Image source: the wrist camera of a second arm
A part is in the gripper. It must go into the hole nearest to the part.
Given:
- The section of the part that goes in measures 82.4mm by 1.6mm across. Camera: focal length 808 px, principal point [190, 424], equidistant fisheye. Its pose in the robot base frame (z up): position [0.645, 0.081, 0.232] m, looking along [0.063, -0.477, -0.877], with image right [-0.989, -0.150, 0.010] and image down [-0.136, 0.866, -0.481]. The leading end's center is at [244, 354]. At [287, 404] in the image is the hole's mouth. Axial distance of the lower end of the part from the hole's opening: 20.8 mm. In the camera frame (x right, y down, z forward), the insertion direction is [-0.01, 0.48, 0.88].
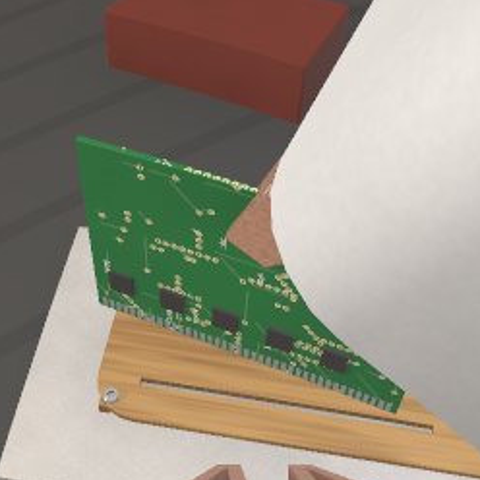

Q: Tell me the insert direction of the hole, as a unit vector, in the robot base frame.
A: [0.00, 0.00, -1.00]
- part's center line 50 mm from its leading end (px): [256, 218]
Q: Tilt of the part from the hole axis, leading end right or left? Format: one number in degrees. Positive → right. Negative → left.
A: +1
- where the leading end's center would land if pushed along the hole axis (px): [239, 396]
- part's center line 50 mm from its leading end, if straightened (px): [259, 219]
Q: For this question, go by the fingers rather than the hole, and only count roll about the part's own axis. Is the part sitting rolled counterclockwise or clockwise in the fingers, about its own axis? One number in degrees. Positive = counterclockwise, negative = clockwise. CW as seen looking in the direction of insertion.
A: 0
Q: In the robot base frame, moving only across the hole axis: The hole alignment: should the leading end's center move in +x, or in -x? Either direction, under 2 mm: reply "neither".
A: -x
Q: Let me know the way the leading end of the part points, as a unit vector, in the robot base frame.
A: [-0.01, 0.00, -1.00]
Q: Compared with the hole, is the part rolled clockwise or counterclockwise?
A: clockwise
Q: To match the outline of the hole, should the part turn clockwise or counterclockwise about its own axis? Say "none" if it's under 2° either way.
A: counterclockwise
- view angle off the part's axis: 34°
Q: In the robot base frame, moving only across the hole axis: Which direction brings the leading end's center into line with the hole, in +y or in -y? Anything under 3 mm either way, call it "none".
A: none
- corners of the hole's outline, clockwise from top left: [145, 378], [429, 424], [429, 432], [143, 385]
